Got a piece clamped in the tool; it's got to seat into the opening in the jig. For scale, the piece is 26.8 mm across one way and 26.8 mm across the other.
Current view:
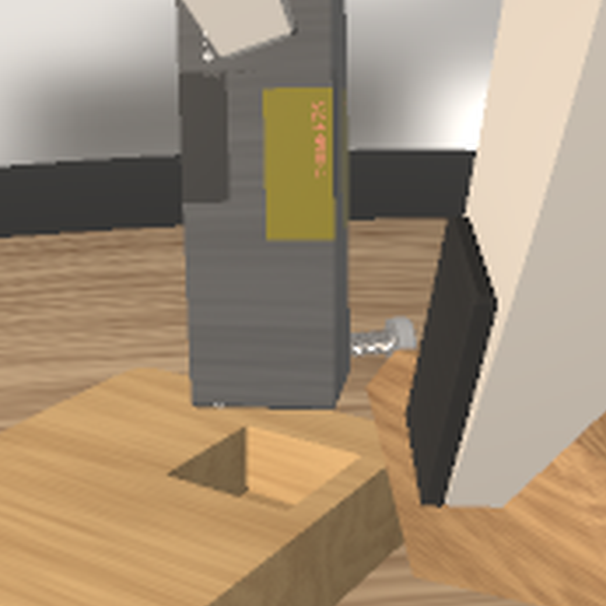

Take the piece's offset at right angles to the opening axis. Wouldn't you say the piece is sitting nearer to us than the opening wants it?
Yes
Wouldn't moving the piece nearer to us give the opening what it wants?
No
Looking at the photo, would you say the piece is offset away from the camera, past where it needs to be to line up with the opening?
No
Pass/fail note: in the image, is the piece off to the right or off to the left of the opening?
Off to the right
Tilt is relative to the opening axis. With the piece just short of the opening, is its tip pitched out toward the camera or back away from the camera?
Out toward the camera
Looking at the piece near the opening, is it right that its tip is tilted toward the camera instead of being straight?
Yes
